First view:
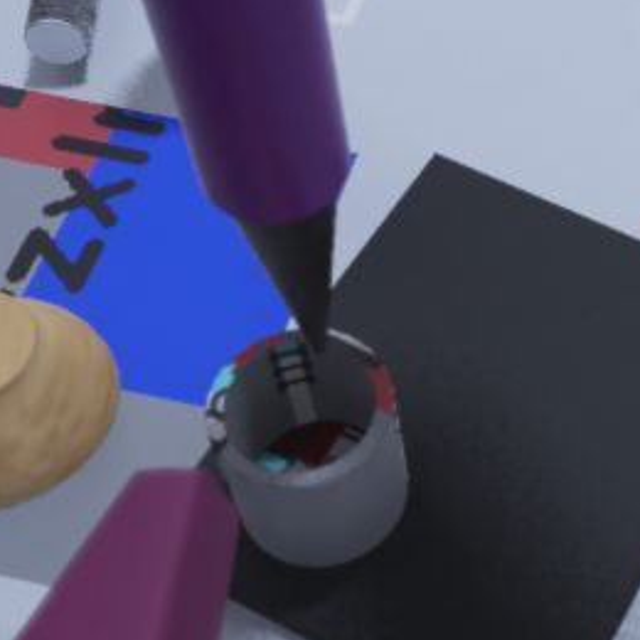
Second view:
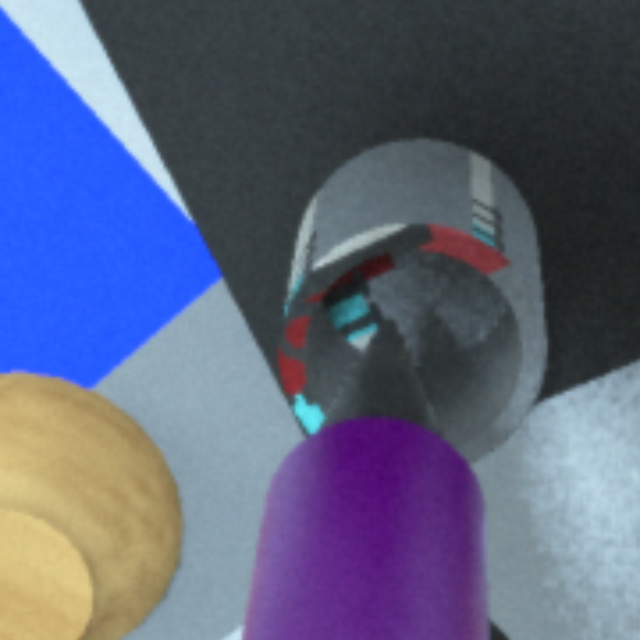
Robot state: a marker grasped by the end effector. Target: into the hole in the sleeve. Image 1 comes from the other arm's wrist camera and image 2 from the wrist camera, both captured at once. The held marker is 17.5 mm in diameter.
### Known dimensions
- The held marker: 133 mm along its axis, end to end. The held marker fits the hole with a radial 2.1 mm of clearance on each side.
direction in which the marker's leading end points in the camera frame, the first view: [-0.04, 0.56, 0.83]

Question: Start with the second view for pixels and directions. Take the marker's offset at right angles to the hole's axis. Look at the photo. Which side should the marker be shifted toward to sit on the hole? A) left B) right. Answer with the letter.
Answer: B

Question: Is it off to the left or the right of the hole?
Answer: left
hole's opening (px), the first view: (299, 404)
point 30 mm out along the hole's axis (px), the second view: (406, 491)
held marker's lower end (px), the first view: (319, 348)
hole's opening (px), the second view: (412, 357)
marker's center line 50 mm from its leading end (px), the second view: (369, 581)
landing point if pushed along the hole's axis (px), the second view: (389, 301)
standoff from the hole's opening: 6.7 mm
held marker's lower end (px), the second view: (387, 327)

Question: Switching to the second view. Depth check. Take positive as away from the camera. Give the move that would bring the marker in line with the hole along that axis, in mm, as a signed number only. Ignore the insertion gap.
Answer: +5.6

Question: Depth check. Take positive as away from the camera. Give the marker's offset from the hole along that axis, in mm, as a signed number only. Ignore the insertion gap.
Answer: -5.6
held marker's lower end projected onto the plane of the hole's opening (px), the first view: (325, 373)

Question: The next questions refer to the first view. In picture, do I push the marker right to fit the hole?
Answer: No

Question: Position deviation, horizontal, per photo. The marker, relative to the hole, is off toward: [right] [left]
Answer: Right
